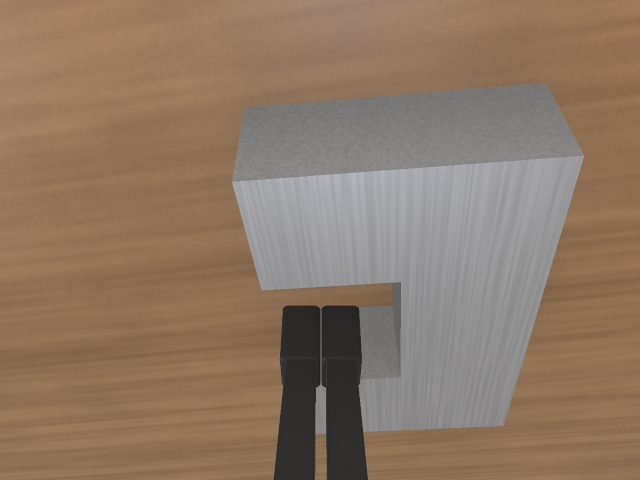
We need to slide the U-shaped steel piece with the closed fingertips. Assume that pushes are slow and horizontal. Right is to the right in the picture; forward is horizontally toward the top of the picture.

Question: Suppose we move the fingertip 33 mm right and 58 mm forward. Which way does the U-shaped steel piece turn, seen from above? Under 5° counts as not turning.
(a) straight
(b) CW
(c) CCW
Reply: b

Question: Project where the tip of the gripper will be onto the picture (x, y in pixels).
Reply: (519, 115)

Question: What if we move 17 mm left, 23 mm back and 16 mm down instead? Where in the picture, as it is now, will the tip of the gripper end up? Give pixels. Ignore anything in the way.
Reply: (260, 321)
